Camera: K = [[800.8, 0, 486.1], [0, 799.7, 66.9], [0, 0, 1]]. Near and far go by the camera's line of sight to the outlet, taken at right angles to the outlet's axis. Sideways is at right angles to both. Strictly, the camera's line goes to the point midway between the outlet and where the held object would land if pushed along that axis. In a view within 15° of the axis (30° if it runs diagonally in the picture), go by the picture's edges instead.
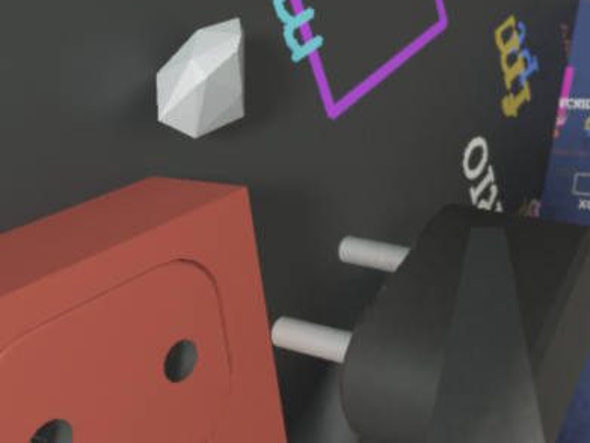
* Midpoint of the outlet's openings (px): (121, 399)
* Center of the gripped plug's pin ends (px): (313, 286)
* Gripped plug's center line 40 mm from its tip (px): (549, 339)
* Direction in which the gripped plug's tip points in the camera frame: [-0.92, -0.08, 0.39]
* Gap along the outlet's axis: 3.4 mm
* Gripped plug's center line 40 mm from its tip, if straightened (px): (538, 327)
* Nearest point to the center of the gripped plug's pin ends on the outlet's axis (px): (138, 405)
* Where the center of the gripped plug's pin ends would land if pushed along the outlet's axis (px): (297, 283)
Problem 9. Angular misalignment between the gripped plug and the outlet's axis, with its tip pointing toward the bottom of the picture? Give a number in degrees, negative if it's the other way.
-1
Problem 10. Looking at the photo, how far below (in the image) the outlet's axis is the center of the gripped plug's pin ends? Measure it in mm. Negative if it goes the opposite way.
-20.3
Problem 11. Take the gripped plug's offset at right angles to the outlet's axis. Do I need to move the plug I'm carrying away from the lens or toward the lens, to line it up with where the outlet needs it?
I need to move it toward the lens.
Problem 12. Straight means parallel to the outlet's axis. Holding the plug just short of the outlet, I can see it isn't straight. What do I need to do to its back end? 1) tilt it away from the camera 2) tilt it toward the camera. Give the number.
2
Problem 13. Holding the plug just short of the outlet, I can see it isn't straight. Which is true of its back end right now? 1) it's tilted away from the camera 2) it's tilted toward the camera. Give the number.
1
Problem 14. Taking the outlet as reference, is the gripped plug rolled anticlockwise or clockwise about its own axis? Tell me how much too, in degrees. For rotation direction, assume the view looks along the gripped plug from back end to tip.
Anticlockwise, 16°
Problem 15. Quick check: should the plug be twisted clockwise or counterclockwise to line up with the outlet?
clockwise
